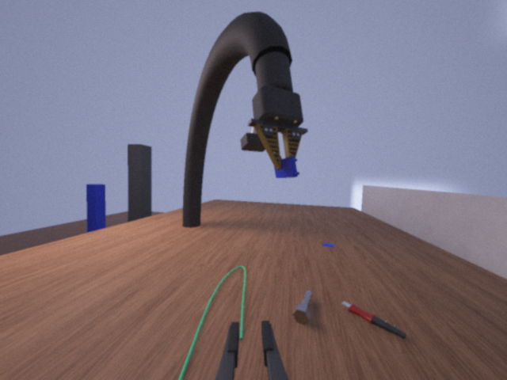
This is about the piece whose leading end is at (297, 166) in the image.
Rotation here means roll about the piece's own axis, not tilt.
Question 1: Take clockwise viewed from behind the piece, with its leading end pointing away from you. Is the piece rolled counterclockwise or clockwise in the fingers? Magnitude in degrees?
Clockwise, 14°
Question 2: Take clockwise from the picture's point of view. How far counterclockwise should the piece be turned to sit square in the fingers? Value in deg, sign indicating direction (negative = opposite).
-14
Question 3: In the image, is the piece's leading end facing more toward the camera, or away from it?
Toward
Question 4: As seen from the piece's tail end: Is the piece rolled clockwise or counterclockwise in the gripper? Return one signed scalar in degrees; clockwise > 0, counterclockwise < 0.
+14
